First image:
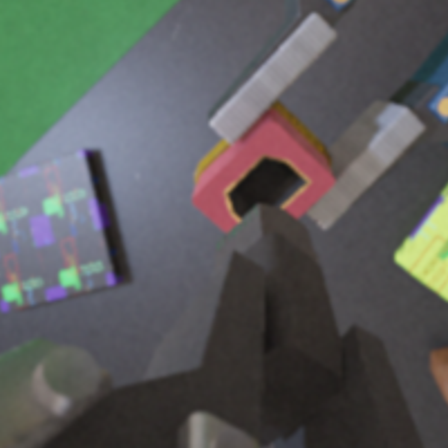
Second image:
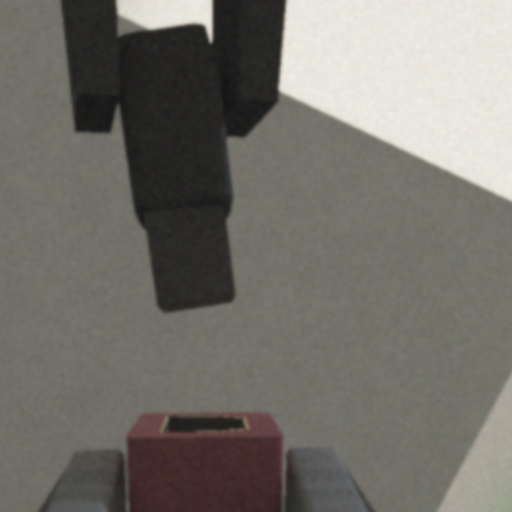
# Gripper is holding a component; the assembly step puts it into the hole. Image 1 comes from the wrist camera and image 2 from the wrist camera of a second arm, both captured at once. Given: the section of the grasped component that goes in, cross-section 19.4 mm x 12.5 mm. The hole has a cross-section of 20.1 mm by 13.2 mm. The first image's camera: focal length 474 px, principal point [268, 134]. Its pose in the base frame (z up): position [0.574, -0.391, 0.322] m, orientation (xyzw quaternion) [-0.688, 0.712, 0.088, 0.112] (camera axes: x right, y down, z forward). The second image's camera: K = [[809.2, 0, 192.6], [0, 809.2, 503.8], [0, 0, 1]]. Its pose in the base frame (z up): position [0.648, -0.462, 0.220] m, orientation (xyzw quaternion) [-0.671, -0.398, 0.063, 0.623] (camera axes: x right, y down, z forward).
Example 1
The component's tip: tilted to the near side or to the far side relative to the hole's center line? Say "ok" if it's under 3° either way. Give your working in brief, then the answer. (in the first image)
Tip at [257, 238]
30 mm back along its center line: [267, 347]
If it were straight, that would be at [256, 329]
The difference has a component of 19.1 px to the far side
At about 5.15 px/mm, that's 19.1 / 5.15 = 3.7 mm
Its tail end leans asin(3.7 / 30) = 7° that way, so its tip points to the near side
So: near side
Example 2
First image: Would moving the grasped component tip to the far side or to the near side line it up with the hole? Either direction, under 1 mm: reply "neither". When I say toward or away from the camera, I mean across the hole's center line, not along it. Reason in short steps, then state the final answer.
The first image: tip at [257, 238], hole at [263, 191]
The second image: tip at [197, 305], hole at [205, 423]
Let g be the gap along the axis, d the offset away from the first image's camera, and s the offset to the right in the first image
s ≈ -1.4 mm
In the first image it looks 10.4 mm out along the axis: 0.39 g + 0.92 d + 0.01 s = 10.4
In the second image it looks 19.6 mm out along the axis: 0.99 g + 0.09 d - 0.09 s = 19.6
Solving: g = 19.4 mm, d = 3.1 mm
So: near side
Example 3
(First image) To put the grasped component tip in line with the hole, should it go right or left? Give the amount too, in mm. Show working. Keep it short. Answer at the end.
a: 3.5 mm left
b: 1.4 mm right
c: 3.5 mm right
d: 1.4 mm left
Tip at [257, 238], hole at [263, 191]
Gap along the axis ≈ 19.3 mm
Pushed straight in, it lands at [257, 202]
Its miss has a component of 5.5 px left
Scale that way ≈ 3.84 px/mm
Offset = 5.5 / 3.84 = 1.4 mm
So: b
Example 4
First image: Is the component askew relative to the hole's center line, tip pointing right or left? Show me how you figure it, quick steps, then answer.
Tip at [257, 238]
30 mm back along its center line: [267, 347]
If it were straight, that would be at [256, 329]
The difference has a component of 11.0 px right
At about 6.13 px/mm, that's 11.0 / 6.13 = 1.8 mm
Its tail end leans asin(1.8 / 30) = 3° that way, so its tip points left
So: left
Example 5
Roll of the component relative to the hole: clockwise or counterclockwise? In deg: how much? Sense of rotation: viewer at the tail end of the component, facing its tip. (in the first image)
counterclockwise, 1°
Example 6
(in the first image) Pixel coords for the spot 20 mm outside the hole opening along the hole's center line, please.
[263, 227]
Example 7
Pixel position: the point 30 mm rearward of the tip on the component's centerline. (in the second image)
[171, 114]
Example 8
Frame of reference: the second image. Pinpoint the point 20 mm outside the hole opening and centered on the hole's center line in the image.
[204, 300]
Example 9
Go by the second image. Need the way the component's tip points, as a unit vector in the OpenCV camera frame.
[0.14, 0.97, 0.18]
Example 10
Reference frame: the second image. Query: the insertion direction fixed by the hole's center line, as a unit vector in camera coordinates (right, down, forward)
[0.01, 0.97, 0.23]
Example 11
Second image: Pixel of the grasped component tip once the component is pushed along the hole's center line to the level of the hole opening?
[198, 421]
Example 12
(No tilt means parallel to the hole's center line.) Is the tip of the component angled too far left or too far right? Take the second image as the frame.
Too far right
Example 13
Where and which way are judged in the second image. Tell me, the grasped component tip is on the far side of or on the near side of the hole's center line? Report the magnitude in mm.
far side, 3.3 mm
